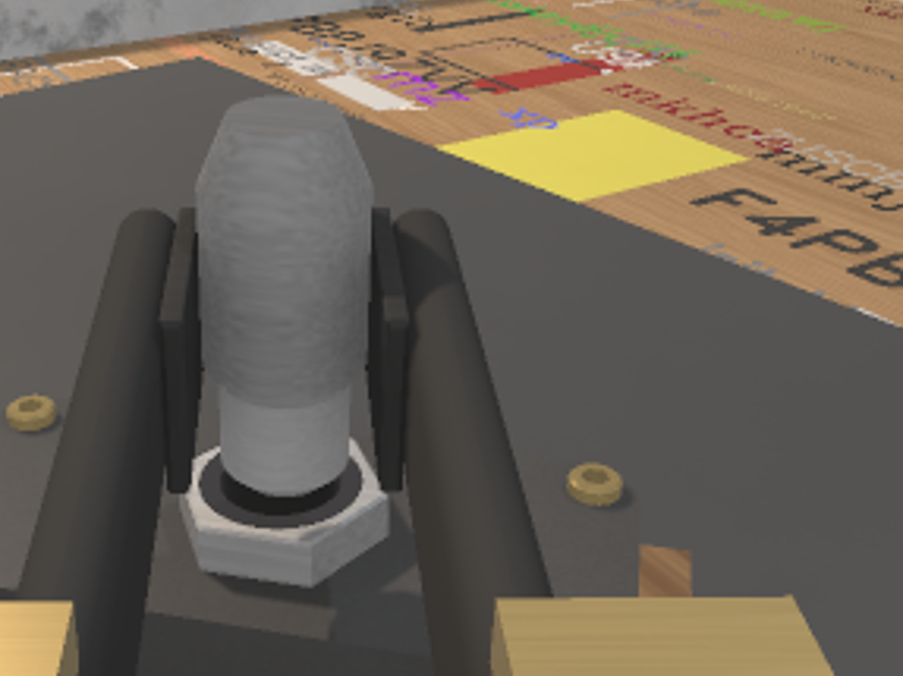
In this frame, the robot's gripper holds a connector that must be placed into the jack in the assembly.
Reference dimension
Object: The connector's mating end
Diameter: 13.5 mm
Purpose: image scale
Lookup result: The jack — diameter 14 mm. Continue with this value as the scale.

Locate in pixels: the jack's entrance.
[280, 479]
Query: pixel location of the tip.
[284, 470]
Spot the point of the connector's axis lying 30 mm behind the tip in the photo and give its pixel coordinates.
[284, 211]
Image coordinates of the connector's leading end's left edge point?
[240, 470]
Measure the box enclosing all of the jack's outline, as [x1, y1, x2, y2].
[219, 446, 341, 515]
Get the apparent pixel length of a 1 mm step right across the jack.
8.8
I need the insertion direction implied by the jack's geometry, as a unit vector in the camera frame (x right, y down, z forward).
[0.01, 0.90, 0.43]
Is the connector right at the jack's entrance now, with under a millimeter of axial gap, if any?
no
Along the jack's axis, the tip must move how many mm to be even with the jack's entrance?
6.8 mm
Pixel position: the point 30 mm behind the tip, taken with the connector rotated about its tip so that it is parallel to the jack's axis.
[278, 207]
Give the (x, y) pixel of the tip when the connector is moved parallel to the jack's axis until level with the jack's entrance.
[286, 522]
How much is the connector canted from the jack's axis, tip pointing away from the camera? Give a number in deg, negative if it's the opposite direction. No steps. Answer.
2
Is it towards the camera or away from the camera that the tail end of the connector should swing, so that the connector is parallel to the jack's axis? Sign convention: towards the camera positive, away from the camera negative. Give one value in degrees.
-2
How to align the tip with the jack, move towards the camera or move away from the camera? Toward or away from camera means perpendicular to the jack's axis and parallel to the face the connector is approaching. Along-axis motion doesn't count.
away
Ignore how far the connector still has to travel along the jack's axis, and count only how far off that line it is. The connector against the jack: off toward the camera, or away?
toward the camera
